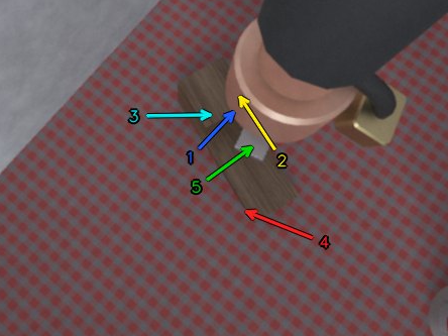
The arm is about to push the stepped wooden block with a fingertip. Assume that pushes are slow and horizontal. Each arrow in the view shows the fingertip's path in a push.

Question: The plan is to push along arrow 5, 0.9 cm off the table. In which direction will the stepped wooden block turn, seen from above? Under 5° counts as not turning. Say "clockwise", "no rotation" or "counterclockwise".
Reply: counterclockwise

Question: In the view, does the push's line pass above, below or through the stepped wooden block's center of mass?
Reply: Below it

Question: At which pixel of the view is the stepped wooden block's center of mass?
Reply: (224, 122)

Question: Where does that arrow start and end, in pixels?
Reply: From (207, 179) to (251, 147)
